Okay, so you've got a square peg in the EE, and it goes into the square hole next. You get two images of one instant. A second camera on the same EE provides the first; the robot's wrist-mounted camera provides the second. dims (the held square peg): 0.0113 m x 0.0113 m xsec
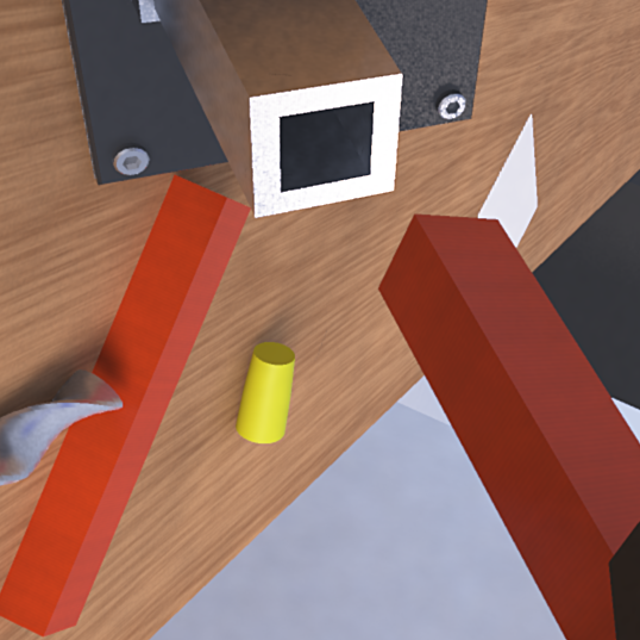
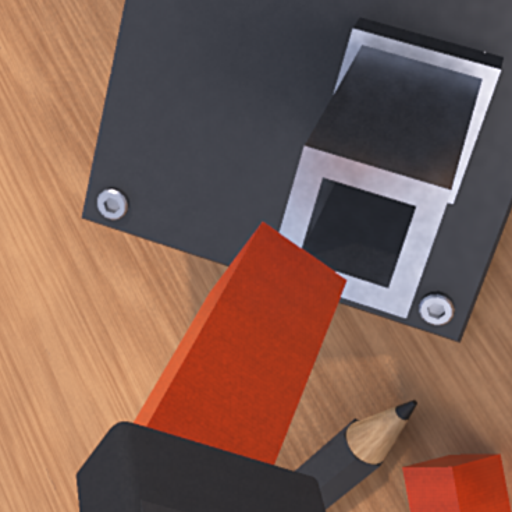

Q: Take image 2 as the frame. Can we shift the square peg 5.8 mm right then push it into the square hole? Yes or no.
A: No. Roll the square peg 19 deg counterclockwise, as seen from its tail end. Then make that move, and slide it straight in.
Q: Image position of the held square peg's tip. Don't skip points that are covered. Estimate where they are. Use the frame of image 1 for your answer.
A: [438, 253]
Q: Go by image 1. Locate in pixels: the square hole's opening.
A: [327, 147]
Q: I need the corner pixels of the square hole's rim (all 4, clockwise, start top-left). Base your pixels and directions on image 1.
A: [278, 116], [375, 100], [370, 175], [280, 193]
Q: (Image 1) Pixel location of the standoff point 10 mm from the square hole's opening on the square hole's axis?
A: [357, 202]
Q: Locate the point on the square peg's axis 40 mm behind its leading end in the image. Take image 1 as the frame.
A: [600, 532]
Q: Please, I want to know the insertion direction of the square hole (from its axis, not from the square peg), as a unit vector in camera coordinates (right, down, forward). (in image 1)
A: [-0.46, -0.74, 0.48]
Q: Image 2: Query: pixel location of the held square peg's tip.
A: [276, 286]
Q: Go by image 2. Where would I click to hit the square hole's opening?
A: [355, 233]
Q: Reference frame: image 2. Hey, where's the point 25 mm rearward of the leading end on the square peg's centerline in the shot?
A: [222, 397]
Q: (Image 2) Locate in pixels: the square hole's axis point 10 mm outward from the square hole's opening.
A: [342, 266]
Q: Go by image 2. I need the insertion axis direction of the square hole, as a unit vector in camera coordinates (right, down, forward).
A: [0.35, -0.42, 0.84]
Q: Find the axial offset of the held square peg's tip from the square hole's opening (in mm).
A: 20.3 mm
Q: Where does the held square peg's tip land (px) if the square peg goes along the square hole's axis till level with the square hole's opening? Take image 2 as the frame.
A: [311, 216]
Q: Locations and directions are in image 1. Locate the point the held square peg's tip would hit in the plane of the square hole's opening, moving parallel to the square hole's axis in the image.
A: [372, 141]
